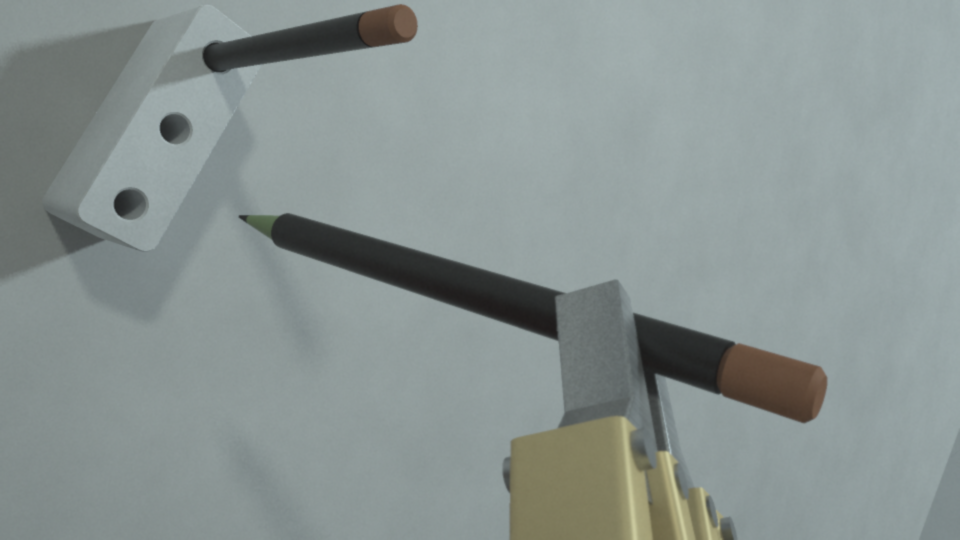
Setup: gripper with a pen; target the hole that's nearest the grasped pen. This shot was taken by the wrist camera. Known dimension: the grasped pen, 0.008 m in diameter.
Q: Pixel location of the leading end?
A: [239, 216]
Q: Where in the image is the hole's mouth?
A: [130, 204]
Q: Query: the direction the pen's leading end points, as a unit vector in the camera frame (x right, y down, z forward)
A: [-0.78, -0.22, 0.58]
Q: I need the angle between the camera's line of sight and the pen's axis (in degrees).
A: 36°
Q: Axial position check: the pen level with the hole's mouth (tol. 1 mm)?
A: no
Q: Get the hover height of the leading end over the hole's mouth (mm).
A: 65.2 mm
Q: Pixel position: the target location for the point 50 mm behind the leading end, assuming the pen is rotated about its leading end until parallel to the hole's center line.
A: [355, 237]
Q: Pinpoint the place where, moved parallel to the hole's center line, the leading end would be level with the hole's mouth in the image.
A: [144, 199]
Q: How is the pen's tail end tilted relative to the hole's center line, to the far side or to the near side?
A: far side
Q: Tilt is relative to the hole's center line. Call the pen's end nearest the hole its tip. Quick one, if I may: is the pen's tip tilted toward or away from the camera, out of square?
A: Toward
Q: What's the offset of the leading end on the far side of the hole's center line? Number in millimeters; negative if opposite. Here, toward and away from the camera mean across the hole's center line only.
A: 3.6
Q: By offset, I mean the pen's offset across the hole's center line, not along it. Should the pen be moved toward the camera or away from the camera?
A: toward the camera
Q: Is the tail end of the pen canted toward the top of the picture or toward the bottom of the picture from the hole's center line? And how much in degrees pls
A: down, 4°
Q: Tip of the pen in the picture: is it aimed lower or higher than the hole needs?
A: higher
